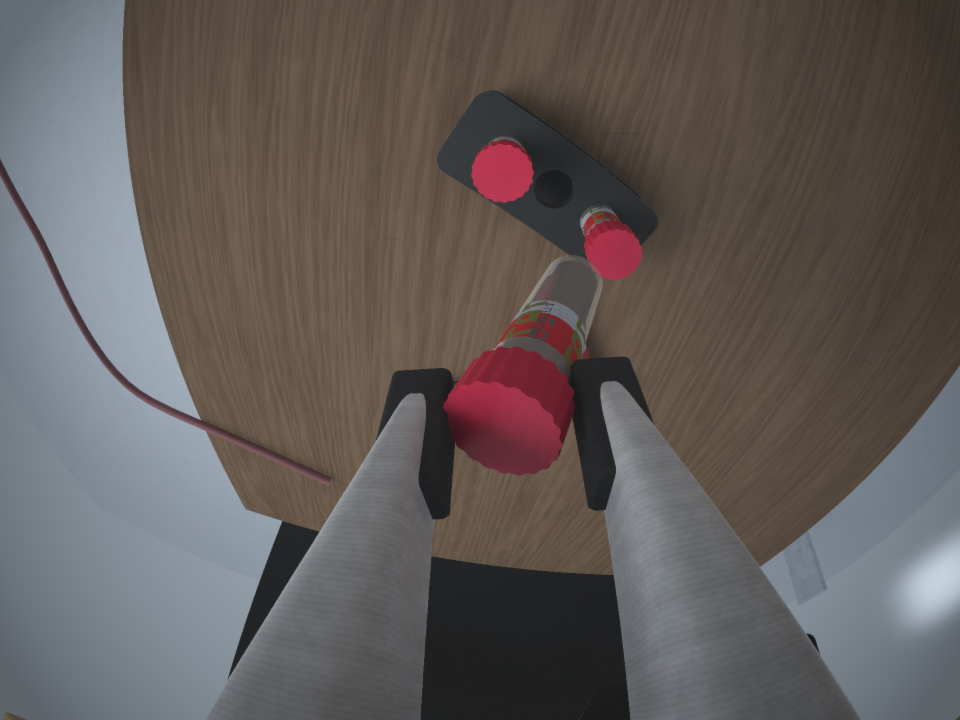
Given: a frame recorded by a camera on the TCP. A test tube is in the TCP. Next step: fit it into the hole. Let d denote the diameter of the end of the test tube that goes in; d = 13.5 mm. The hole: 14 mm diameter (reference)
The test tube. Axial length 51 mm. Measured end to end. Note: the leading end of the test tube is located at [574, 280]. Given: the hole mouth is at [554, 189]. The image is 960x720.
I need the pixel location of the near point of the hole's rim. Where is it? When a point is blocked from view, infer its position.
[548, 170]
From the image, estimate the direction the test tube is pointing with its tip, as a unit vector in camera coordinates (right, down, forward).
[0.37, -0.55, 0.75]
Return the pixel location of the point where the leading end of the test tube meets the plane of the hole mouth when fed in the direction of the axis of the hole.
[555, 208]
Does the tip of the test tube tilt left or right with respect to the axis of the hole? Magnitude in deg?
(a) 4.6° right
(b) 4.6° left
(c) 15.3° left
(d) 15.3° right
d
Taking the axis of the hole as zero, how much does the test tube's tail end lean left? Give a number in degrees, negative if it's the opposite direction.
+15.3
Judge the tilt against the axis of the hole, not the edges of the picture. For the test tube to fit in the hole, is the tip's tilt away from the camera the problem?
Yes
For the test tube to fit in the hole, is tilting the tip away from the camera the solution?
No
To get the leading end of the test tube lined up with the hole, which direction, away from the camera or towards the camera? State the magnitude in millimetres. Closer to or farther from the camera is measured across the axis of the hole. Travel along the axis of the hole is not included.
towards, 7 mm
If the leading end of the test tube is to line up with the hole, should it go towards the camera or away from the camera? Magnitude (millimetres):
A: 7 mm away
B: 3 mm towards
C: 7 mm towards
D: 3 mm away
C
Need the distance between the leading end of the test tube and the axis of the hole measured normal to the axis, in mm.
7 mm
